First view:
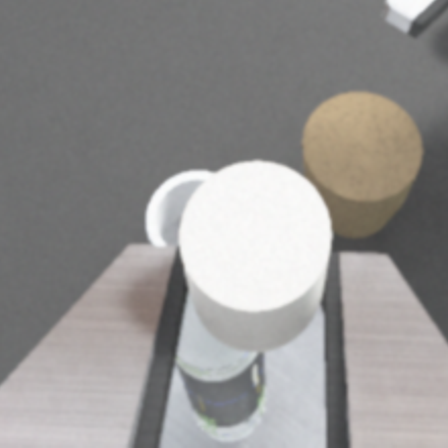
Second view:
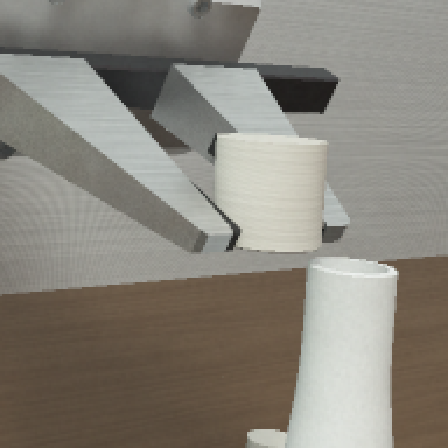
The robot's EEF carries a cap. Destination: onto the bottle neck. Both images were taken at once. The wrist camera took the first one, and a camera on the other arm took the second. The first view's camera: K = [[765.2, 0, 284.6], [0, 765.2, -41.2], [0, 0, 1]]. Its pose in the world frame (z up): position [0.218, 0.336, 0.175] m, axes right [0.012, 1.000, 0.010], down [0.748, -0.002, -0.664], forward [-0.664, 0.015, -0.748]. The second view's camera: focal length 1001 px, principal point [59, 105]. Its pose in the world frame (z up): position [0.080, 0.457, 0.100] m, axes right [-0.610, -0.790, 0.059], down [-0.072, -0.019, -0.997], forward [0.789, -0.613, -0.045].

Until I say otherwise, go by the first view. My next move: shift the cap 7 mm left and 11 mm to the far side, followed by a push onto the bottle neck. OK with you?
Yes. It's already straight, so go ahead.
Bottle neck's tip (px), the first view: [194, 215]
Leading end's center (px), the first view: [256, 281]
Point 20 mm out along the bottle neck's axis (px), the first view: [181, 147]
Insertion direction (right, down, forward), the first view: [-0.01, 0.66, 0.75]
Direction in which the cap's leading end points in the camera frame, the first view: [-0.02, 0.66, 0.75]
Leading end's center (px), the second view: [265, 242]
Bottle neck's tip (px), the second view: [352, 265]
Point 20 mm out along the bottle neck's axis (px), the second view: [361, 137]
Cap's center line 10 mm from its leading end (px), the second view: [269, 179]
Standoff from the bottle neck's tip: 2 mm
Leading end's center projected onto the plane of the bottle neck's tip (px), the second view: [264, 257]
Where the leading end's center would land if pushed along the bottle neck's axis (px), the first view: [257, 288]
